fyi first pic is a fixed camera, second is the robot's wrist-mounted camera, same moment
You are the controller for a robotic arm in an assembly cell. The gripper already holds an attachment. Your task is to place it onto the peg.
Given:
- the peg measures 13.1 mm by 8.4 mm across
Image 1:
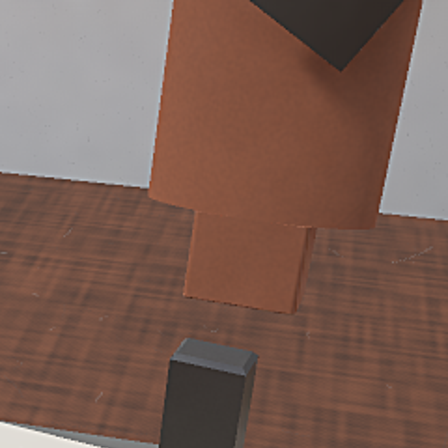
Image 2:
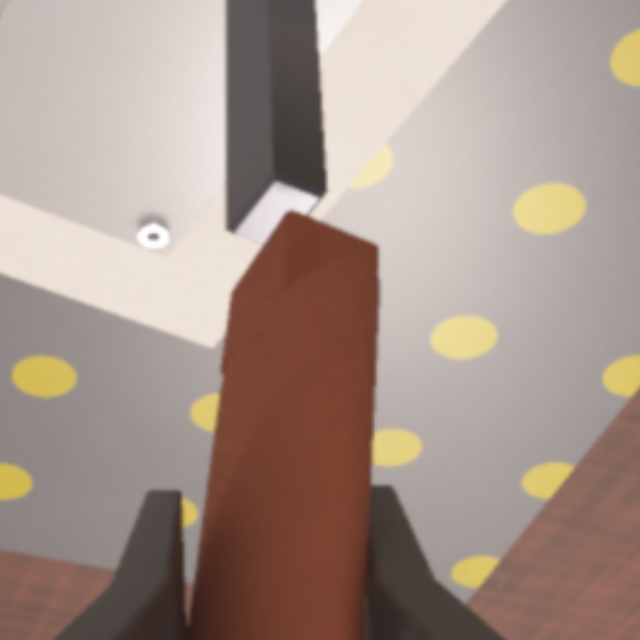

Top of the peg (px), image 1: [214, 352]
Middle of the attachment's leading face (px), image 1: [244, 295]
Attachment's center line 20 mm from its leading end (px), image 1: [264, 172]
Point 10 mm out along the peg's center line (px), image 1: [222, 298]
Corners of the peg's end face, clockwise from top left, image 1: [188, 337], [252, 351], [242, 367], [177, 353]
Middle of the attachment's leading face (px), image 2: [304, 269]
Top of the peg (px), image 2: [276, 216]
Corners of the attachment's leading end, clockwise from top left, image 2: [288, 205], [382, 244], [318, 329], [228, 293]
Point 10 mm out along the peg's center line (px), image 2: [277, 271]
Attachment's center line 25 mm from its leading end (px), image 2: [289, 418]
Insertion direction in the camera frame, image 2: [0.00, -0.71, 0.70]
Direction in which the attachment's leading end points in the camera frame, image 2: [0.10, -0.68, 0.73]
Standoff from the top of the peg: 12.0 mm
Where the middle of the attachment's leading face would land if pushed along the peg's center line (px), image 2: [300, 203]
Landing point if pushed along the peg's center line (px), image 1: [234, 361]
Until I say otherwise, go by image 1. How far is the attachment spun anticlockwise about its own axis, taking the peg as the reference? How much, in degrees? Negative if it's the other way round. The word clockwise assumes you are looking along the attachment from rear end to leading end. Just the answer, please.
4
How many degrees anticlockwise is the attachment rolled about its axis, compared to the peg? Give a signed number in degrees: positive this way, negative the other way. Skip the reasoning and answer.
4
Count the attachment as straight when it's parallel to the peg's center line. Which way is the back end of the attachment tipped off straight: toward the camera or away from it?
The back end is tipped away from the camera.
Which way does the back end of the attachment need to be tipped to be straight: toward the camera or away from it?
The back end needs to be tipped toward the camera.
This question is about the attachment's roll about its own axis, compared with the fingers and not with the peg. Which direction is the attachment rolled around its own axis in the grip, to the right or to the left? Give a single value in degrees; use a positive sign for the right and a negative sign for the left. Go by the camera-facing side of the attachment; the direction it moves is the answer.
-27
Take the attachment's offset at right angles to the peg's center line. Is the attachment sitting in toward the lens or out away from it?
in
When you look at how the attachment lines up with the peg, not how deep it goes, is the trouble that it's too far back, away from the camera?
No
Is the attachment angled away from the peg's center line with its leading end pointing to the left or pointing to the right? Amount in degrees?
Left, 1°
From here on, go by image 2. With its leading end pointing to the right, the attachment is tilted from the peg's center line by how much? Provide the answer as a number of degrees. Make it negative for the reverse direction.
6
